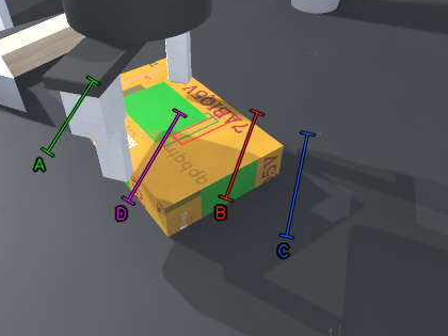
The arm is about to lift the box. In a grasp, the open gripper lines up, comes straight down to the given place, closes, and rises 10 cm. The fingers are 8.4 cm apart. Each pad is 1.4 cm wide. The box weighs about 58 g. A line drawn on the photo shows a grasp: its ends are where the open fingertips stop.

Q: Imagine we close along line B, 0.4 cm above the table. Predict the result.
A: A finger hits the box on the way in.
